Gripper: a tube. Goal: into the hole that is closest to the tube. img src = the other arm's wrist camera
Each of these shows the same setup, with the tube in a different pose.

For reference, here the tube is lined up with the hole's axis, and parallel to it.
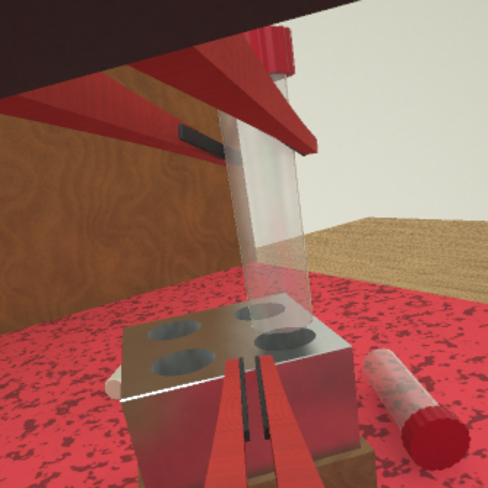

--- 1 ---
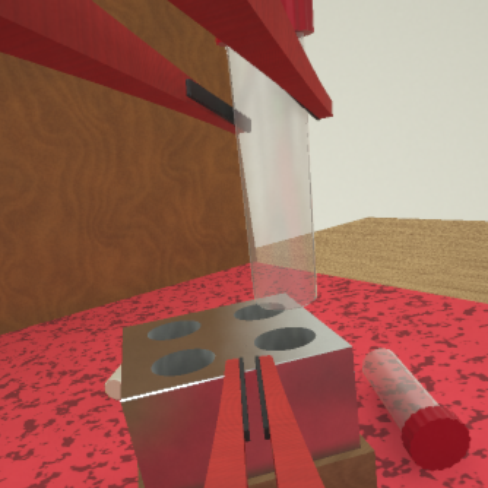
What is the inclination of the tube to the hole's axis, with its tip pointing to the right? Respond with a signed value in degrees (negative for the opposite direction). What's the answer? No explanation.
-3

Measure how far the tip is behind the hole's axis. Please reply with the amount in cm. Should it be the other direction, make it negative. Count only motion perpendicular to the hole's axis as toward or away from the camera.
-0.11
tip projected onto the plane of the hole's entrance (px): (290, 338)
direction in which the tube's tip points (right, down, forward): [0.11, 0.89, 0.45]

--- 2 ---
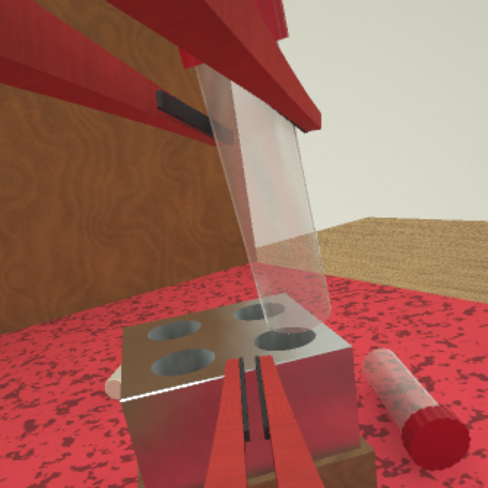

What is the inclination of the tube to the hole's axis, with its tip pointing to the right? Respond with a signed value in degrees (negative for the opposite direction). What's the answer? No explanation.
6

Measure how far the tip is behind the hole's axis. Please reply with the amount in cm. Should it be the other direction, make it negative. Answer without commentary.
-1.24
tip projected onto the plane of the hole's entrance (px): (302, 347)
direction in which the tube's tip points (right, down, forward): [0.25, 0.82, 0.52]

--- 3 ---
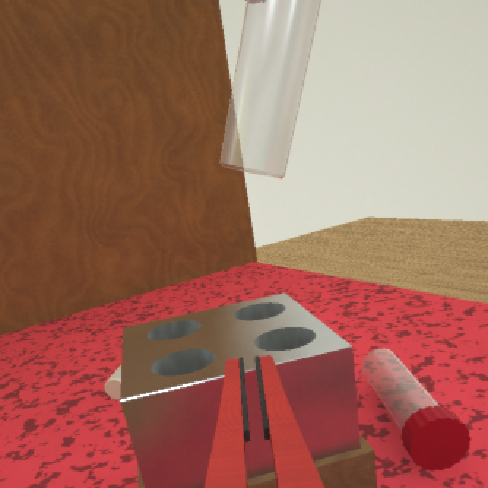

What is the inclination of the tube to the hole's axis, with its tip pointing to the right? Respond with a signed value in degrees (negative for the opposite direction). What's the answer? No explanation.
-20

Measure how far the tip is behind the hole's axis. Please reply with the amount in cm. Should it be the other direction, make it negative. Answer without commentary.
0.64
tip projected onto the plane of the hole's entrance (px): (274, 334)
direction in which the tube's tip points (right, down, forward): [-0.20, 0.93, 0.31]

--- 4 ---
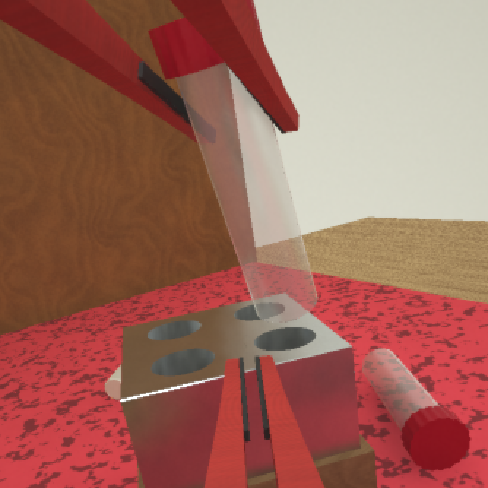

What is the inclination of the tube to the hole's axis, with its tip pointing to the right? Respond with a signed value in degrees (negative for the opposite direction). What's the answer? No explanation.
8

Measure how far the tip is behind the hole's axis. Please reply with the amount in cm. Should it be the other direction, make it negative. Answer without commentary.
-0.14
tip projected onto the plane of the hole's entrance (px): (291, 338)
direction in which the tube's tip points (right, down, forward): [0.29, 0.77, 0.56]

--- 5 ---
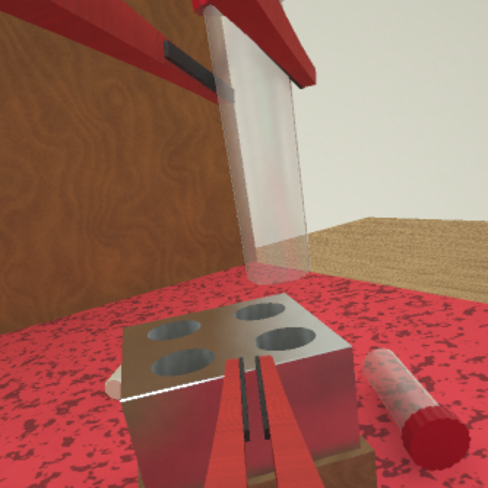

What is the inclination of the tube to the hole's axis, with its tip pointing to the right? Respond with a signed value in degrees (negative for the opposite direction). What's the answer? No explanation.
0

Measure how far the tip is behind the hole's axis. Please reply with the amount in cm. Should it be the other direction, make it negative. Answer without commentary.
-0.16
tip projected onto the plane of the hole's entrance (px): (288, 339)
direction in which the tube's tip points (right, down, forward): [0.15, 0.89, 0.42]

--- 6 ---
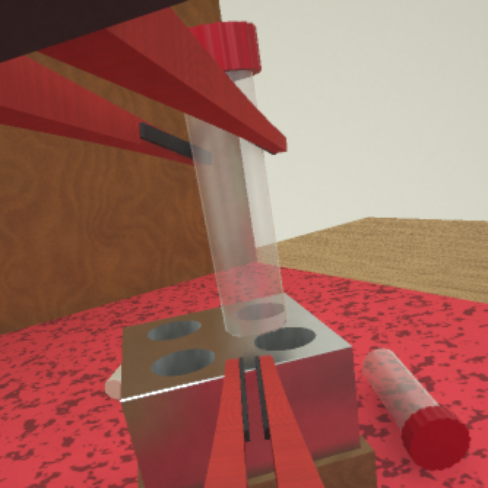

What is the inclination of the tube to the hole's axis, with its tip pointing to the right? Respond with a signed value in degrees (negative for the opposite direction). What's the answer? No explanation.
0

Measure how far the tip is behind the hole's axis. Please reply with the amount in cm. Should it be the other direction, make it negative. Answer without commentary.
-0.37
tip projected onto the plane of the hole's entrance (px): (259, 345)
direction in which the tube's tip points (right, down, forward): [0.16, 0.91, 0.37]
